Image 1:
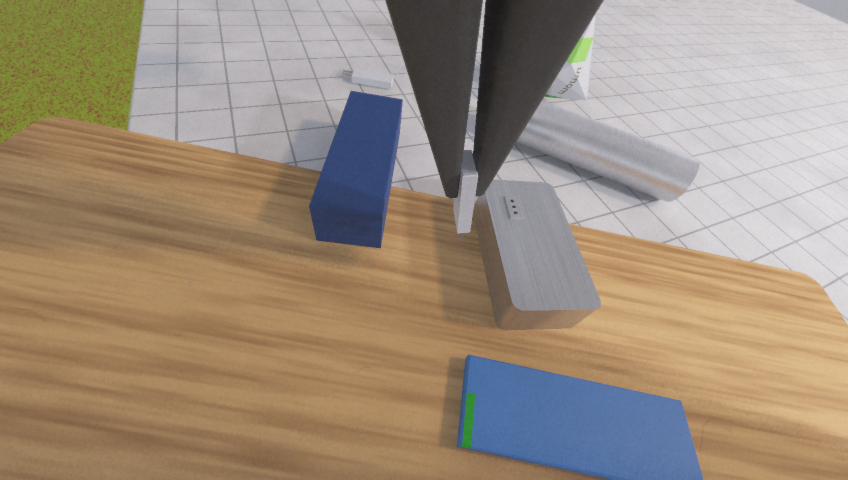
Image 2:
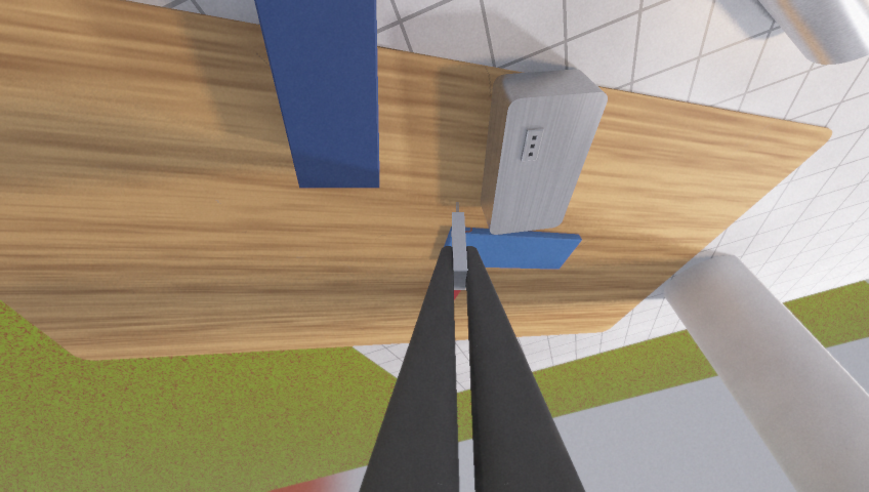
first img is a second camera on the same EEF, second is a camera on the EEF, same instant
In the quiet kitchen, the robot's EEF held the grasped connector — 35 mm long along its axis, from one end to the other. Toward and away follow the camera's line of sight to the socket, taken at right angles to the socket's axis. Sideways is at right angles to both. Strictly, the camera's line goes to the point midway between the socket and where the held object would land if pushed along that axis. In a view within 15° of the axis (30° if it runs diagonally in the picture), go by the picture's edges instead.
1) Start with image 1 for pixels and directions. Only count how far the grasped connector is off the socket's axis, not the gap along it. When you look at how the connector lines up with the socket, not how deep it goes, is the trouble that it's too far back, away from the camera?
No

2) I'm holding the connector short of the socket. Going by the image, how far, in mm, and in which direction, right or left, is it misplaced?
15.4 mm, left

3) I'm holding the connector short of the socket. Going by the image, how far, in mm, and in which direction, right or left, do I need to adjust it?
15.4 mm, right

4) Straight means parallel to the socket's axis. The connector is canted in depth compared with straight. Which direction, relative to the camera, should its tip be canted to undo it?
Toward the camera

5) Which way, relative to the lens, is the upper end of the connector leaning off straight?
Toward the lens

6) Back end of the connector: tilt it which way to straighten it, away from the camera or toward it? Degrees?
Away from the camera, 4°

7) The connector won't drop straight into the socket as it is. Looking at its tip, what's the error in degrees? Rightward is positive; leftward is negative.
+8°

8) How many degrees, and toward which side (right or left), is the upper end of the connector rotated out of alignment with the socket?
8° to the left

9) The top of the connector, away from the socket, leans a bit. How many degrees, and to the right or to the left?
8° to the left
